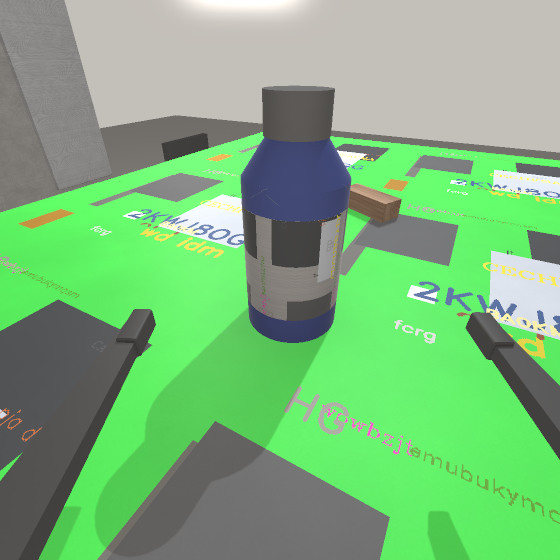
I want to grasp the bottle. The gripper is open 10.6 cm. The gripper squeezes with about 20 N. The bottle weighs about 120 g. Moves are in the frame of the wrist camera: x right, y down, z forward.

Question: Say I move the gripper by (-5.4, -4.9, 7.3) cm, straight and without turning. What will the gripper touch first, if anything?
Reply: The bottle
